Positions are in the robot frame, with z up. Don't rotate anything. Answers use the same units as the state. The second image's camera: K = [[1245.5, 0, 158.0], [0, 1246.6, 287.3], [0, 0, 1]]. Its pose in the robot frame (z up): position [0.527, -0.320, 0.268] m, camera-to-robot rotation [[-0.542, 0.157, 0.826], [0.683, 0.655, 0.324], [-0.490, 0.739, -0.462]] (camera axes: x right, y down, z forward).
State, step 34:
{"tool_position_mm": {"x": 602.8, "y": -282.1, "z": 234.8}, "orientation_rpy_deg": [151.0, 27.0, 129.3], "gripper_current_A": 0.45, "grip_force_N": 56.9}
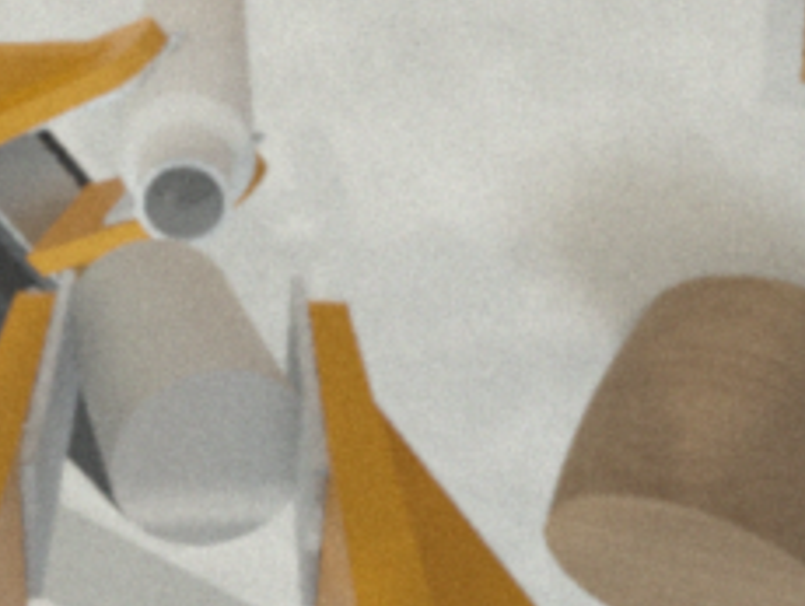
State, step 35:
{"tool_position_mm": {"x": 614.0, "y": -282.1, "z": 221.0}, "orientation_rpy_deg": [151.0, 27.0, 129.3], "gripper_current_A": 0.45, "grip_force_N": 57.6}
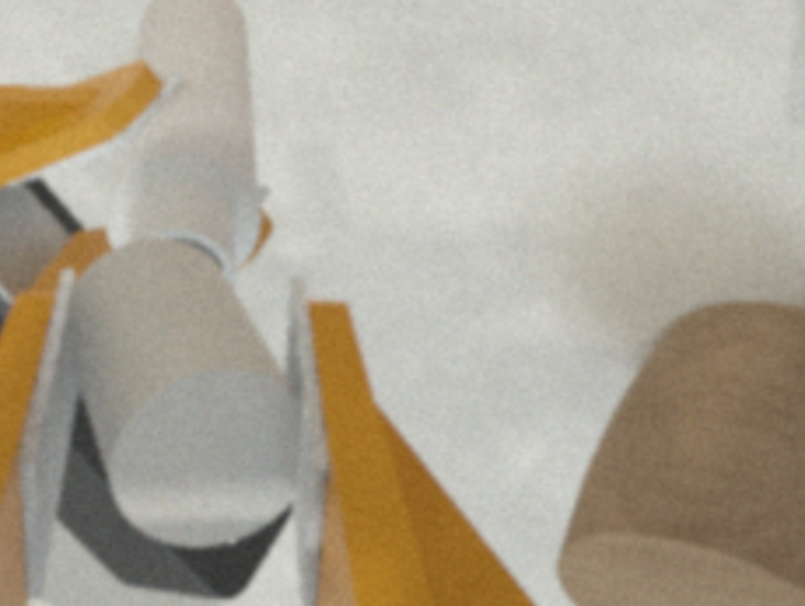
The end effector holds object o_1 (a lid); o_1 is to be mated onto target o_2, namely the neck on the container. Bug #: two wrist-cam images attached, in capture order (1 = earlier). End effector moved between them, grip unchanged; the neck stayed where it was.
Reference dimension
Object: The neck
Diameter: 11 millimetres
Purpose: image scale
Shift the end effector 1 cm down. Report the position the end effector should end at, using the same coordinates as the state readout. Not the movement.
{"x": 614.0, "y": -282.1, "z": 211.0}

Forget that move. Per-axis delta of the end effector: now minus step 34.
{"x": 11.2, "y": 0.0, "z": -13.8}
